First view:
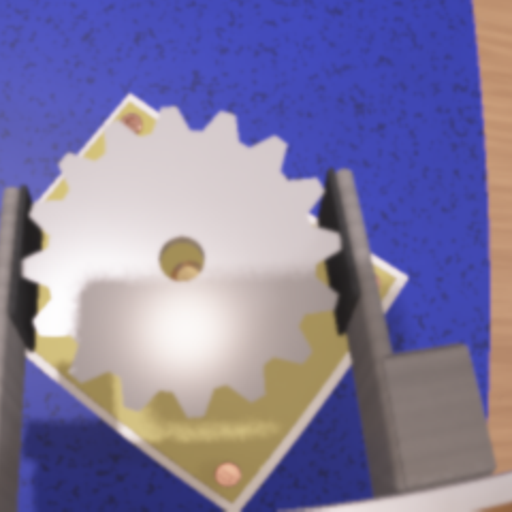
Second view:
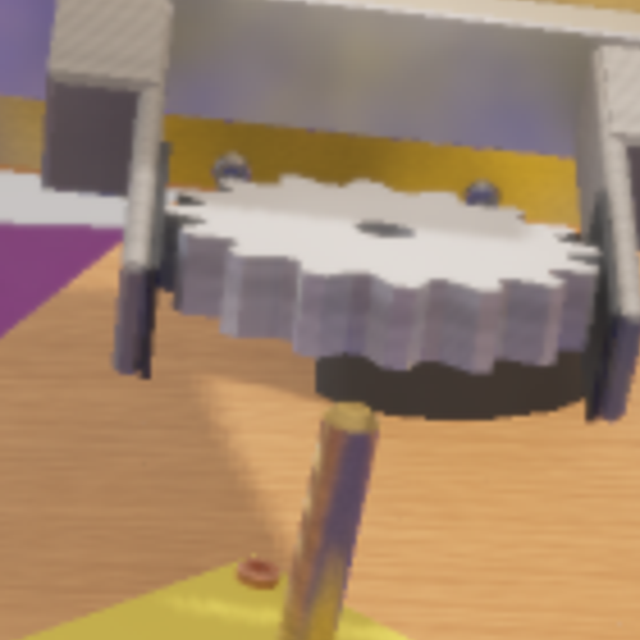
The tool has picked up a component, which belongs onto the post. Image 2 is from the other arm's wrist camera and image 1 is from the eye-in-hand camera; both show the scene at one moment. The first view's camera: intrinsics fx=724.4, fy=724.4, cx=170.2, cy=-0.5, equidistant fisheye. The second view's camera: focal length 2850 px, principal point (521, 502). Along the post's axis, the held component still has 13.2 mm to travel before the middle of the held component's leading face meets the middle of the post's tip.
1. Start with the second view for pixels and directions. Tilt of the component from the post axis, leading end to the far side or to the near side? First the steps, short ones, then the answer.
Leading end at (376, 307)
10 mm back along its center line: (385, 224)
If it were straight, that would be at (392, 228)
The difference has a component of 2.6 px to the far side
At about 2.74 px/mm, that's 2.6 / 2.74 = 0.9 mm
Its rear end leans asin(0.9 / 10) = 5° that way, so its leading end points to the near side
Final answer: Near side
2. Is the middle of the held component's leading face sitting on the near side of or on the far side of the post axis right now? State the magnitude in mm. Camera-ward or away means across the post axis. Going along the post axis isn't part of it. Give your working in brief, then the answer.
Leading end at (376, 307), post at (354, 408)
Gap along the axis ≈ 13.2 mm
Pushed straight on, it lands at (354, 409)
Its miss has a component of 0.2 px to the near side
Scale that way ≈ 3.17 px/mm
Offset = 0.2 / 3.17 = 0.1 mm
Final answer: Near side, 0.1 mm
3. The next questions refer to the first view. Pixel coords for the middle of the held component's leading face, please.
(182, 264)
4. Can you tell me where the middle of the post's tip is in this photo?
(188, 277)
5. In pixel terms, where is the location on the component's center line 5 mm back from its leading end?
(181, 261)
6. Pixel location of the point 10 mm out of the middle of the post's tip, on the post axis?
(183, 268)
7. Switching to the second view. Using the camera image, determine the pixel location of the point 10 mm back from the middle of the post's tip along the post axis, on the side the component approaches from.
(370, 331)
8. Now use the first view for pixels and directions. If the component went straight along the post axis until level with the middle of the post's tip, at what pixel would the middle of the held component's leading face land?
(188, 277)
